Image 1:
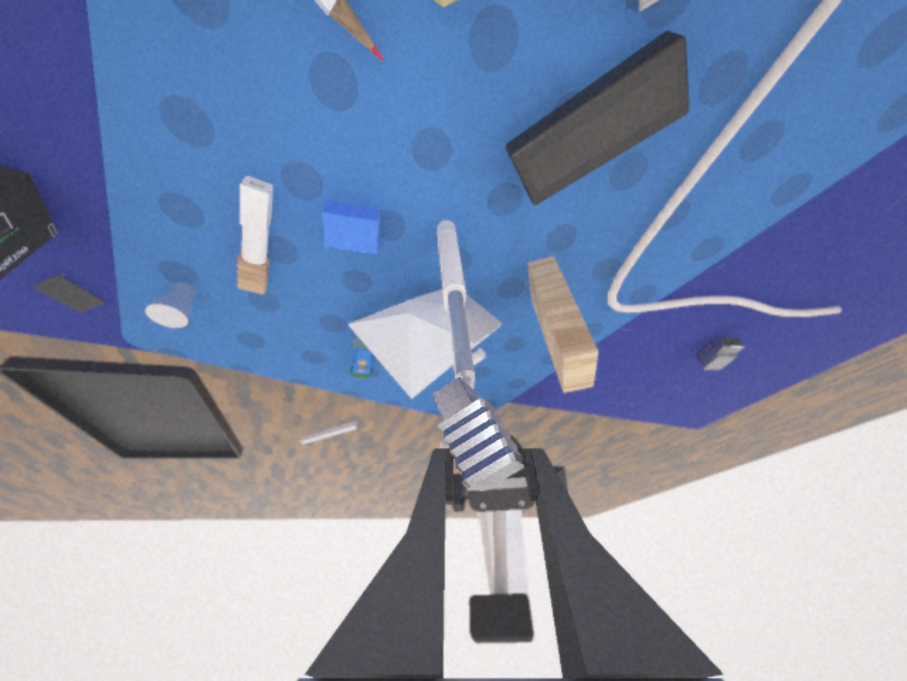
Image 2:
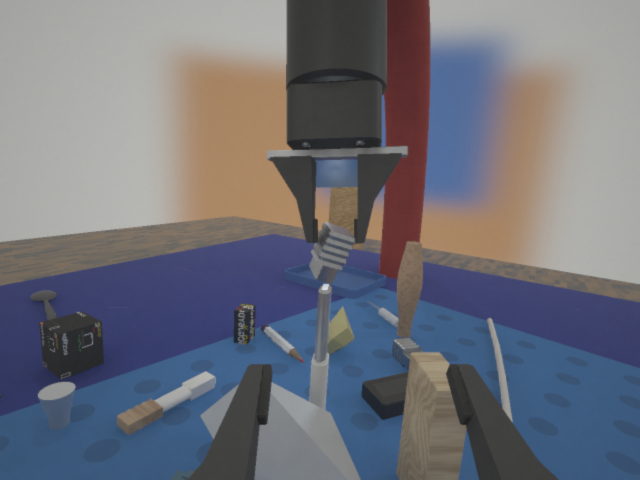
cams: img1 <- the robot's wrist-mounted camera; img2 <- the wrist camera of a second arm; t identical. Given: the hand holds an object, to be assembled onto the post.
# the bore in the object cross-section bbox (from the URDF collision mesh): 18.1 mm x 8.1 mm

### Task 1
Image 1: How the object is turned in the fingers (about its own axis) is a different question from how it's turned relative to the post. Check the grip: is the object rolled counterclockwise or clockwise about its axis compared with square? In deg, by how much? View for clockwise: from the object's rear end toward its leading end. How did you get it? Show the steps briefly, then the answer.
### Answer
Across its leading end, its midline runs from (443, 401) to (469, 385)
Square in the fingers, that would run from (442, 399) to (470, 388)
So it's rolled about 24° counterclockwise
Final answer: 24° counterclockwise
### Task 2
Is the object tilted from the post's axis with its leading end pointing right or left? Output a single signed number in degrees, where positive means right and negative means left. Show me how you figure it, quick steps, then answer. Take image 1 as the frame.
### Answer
Leading end at (456, 393)
30 mm back along its center line: (492, 464)
If it were straight, that would be at (464, 470)
The difference has a component of 28.3 px right
At about 2.9 px/mm, that's 28.3 / 2.9 = 9.8 mm
Its rear end leans asin(9.8 / 30) = 19° that way, so its leading end points left
Final answer: -19
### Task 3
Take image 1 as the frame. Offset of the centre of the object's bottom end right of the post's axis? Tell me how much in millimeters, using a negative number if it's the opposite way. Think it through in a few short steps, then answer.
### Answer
Leading end at (456, 393), post at (465, 385)
Gap along the axis ≈ 6.5 mm
Pushed straight on, it lands at (454, 379)
Its miss has a component of 10.3 px left
Scale that way ≈ 2.39 px/mm
Offset = 10.3 / 2.39 = 4.3 mm
Final answer: -4.3
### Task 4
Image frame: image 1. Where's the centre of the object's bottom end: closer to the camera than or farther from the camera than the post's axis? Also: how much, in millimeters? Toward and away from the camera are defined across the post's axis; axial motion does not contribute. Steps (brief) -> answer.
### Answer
Image 1: leading end at (456, 393), post at (465, 385)
Image 2: leading end at (320, 274), post at (325, 286)
Let g be the gap along the axis, d the offset away from image 1's camera, and s the offset to the right in image 1
s ≈ -4.3 mm
In image 1 it looks 2.6 mm out along the axis: 0.86 g + 0.52 d + 0.01 s = 2.6
In image 2 it looks 7.9 mm out along the axis: 0.95 g - 0.31 d - 0.01 s = 7.9
Solving: g = 6.4 mm, d = -5.6 mm
Final answer: 5.6 mm closer
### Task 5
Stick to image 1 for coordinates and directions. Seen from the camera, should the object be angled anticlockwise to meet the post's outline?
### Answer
No
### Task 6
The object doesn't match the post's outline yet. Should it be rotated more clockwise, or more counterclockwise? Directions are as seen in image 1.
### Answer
It should be rotated more clockwise.
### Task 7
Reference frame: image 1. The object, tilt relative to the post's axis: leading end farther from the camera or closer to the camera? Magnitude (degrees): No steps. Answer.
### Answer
4° closer
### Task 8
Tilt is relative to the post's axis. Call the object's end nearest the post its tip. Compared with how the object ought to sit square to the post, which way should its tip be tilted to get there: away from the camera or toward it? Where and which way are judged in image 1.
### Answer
Away from the camera
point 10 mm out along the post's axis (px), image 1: (468, 406)
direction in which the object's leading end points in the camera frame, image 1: [-0.41, -0.73, 0.55]
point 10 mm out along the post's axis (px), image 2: (326, 272)
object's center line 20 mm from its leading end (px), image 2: (331, 249)
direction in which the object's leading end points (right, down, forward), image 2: [-0.38, 0.89, 0.26]
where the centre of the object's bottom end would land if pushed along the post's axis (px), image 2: (319, 283)
